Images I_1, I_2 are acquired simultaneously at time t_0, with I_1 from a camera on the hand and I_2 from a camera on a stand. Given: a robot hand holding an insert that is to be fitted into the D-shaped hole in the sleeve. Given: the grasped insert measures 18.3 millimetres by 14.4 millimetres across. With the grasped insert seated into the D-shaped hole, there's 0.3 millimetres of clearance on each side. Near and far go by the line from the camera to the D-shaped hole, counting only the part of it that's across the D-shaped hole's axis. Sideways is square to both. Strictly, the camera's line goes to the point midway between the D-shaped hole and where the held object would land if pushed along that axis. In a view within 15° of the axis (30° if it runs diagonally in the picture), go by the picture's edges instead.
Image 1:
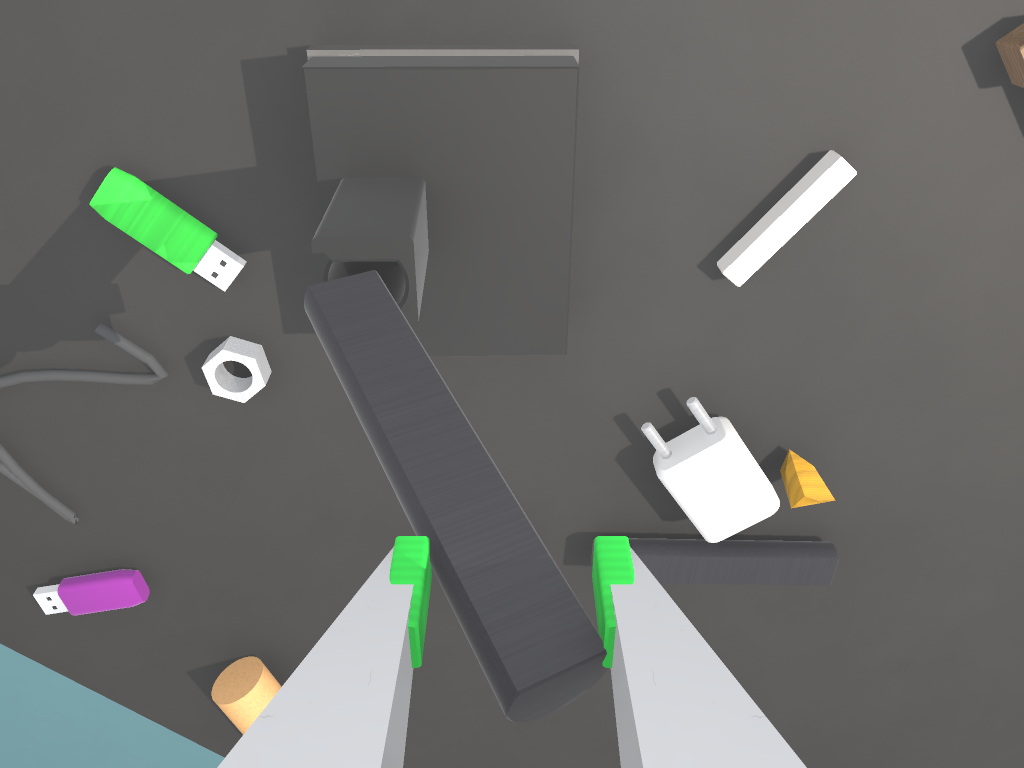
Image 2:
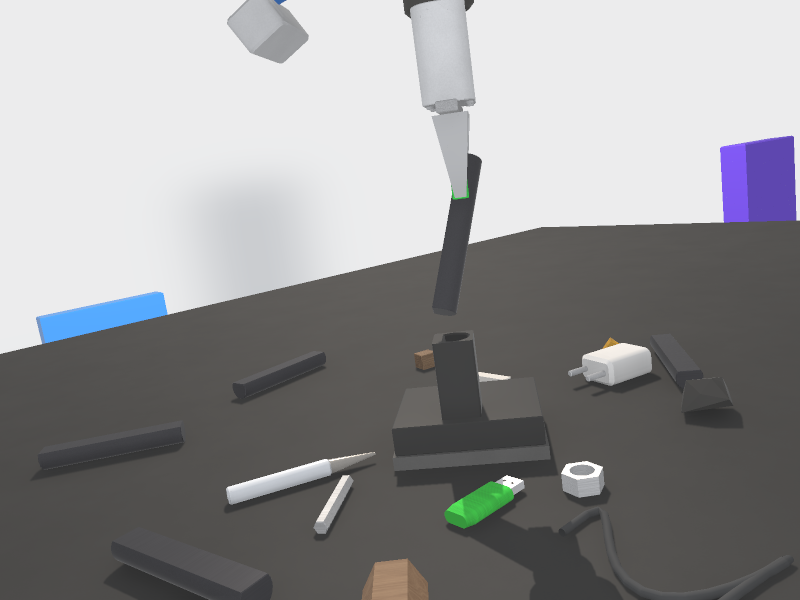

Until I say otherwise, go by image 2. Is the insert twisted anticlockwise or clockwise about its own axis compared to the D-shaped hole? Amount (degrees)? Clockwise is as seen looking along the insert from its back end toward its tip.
0°
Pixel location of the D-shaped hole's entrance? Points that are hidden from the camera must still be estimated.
x=453, y=336
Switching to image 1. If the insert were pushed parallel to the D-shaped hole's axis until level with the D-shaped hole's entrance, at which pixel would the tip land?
x=353, y=265
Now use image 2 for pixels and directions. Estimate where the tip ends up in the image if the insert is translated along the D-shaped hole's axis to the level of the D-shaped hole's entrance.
x=444, y=338
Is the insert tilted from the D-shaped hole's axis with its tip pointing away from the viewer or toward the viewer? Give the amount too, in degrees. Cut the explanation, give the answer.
Toward, 25°
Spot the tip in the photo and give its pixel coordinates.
x=441, y=311
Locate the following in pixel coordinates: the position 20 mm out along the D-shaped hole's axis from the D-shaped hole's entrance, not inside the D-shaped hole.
x=448, y=304
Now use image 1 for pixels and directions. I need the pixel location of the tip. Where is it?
x=343, y=295
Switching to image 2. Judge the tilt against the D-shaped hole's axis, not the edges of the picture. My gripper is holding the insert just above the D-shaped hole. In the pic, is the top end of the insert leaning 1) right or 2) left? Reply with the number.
1
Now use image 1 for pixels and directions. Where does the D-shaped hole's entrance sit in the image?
x=366, y=284
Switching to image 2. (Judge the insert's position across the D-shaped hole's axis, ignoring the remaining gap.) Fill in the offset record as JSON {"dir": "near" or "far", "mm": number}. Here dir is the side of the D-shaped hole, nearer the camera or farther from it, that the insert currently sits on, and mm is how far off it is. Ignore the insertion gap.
{"dir": "near", "mm": 2.2}
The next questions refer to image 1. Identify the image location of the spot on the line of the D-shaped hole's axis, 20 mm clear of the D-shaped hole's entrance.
x=355, y=320
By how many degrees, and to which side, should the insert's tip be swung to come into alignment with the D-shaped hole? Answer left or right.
29 degrees, right
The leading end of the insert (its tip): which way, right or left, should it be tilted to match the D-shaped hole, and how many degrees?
Right, 29°
